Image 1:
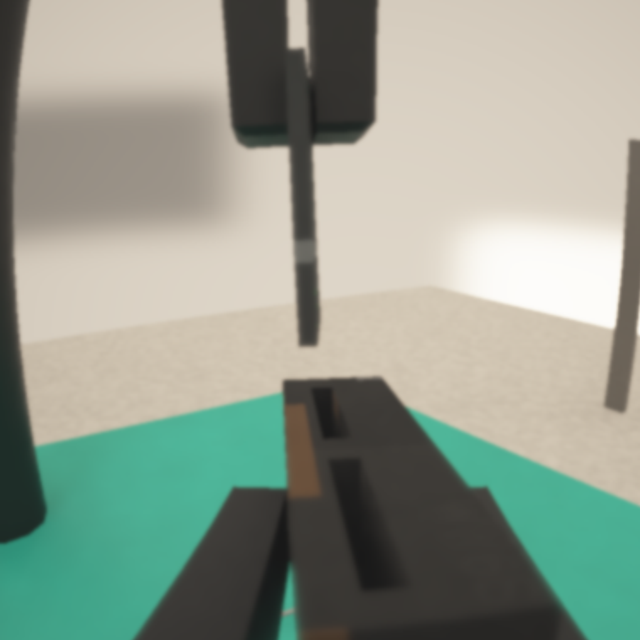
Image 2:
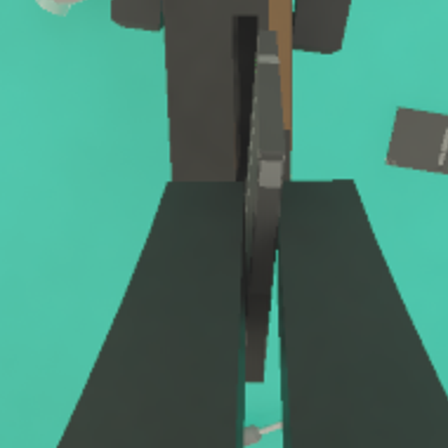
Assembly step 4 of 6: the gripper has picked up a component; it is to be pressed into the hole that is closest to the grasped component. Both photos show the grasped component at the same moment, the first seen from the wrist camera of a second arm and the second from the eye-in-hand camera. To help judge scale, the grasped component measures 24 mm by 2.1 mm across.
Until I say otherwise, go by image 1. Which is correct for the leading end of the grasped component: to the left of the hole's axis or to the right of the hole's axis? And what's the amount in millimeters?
1.9 mm left
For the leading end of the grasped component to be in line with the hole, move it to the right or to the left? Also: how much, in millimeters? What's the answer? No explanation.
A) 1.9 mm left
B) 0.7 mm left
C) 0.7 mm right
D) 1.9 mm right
D
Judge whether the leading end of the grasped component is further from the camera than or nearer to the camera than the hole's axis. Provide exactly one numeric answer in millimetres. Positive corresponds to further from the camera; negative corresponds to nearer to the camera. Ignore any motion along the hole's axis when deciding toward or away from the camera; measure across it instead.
-2.2
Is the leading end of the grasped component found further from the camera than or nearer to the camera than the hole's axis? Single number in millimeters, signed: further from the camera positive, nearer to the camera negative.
-2.2
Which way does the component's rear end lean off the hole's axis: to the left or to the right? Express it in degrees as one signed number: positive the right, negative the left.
-2
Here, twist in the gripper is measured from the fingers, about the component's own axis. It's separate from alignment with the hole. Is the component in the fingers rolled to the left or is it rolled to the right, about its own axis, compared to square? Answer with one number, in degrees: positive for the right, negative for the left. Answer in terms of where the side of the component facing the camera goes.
-5
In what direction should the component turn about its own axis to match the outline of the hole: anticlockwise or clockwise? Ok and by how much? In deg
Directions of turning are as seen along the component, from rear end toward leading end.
5 degrees anticlockwise
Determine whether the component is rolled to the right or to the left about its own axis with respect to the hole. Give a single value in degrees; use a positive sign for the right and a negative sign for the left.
-5
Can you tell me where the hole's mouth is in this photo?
(328, 409)
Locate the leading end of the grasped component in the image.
(311, 331)
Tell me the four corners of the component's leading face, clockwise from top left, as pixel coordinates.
(306, 320), (321, 319), (318, 346), (298, 347)
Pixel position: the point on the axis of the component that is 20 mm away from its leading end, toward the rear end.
(303, 170)
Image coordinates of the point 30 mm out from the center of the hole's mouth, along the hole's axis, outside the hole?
(324, 176)
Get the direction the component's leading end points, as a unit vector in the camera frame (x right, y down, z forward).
[0.04, 0.98, 0.18]
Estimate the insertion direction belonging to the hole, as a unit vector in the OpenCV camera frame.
[0.01, 0.98, 0.17]
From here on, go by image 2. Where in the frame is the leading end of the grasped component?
(259, 126)
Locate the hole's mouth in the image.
(246, 108)
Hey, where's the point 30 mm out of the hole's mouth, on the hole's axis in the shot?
(233, 223)
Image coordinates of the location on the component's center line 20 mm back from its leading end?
(260, 209)
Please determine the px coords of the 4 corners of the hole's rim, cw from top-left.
(232, 15), (258, 15), (260, 193), (235, 193)
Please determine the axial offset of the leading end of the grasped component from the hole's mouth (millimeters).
10.7
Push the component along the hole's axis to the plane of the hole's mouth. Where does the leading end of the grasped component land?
(261, 93)
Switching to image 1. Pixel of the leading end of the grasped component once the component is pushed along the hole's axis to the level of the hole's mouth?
(313, 414)
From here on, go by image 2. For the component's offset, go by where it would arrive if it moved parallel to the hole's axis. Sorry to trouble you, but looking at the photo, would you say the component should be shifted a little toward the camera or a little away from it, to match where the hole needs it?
away
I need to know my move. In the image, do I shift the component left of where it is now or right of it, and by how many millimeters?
Left of it, 1.8 mm
